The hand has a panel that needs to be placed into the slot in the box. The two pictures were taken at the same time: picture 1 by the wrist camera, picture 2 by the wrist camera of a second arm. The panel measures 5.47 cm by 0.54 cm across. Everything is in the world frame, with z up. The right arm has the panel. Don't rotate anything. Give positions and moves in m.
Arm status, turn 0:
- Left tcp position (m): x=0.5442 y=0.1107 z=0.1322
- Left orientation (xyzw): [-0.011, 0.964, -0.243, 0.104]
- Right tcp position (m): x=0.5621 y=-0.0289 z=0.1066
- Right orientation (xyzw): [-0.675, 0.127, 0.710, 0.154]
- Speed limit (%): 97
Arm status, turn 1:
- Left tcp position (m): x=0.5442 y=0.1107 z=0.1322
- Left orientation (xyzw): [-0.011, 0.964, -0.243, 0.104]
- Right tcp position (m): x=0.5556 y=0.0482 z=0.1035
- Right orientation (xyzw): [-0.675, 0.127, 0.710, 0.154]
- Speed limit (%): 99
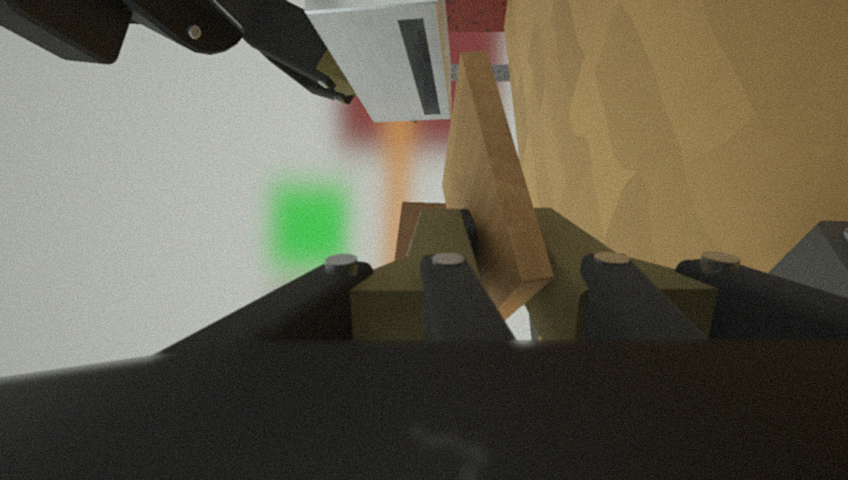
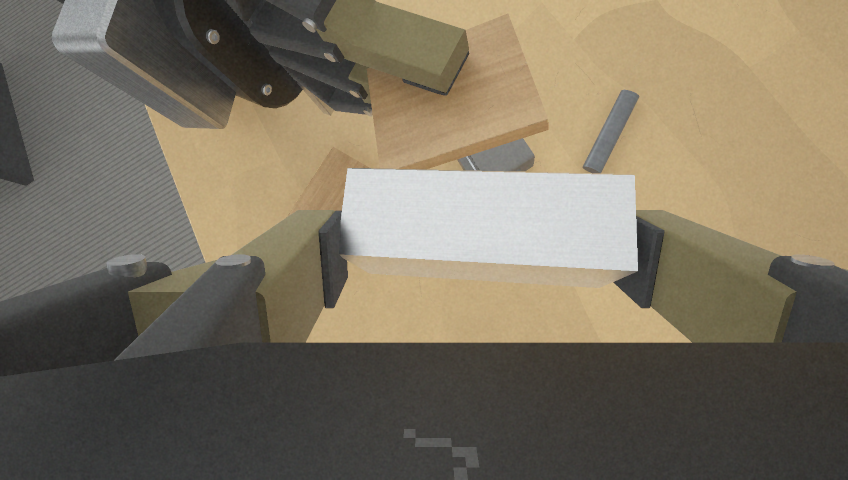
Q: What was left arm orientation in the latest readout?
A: [-0.011, 0.964, -0.243, 0.104]
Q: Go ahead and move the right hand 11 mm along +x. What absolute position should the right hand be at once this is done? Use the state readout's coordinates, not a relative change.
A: x=0.5666 y=0.0482 z=0.1035
